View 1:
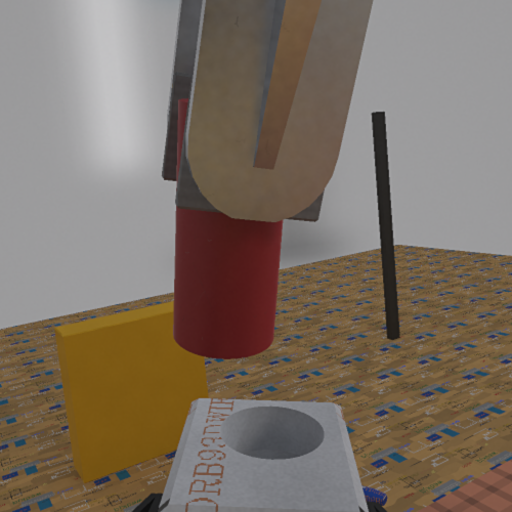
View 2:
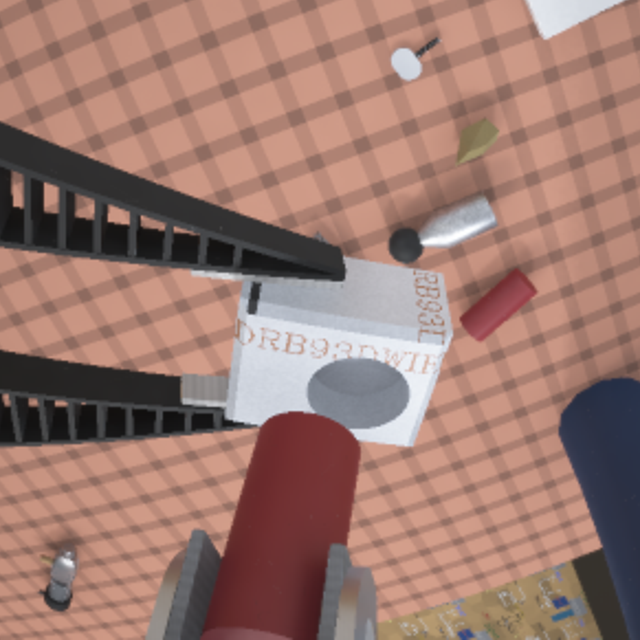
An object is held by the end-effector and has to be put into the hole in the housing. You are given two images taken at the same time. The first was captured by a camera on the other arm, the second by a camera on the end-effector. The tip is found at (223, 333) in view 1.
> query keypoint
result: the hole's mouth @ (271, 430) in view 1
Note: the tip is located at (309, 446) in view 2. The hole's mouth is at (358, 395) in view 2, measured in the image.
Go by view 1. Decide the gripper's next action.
Swing the object's tail end 2° left and 8° to the far side, pivoting on its tip. Move the object 9.9 mm right and 10.7 mm to the far side. Then slide it straight in.
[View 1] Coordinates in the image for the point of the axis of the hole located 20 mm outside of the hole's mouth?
(274, 340)
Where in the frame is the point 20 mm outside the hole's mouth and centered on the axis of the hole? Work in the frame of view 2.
(359, 466)
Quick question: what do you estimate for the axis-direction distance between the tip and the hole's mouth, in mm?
24.9
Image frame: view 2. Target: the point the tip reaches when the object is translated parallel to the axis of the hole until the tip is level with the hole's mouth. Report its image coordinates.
(314, 355)
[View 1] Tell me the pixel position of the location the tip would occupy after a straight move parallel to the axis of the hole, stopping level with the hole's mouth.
(222, 457)
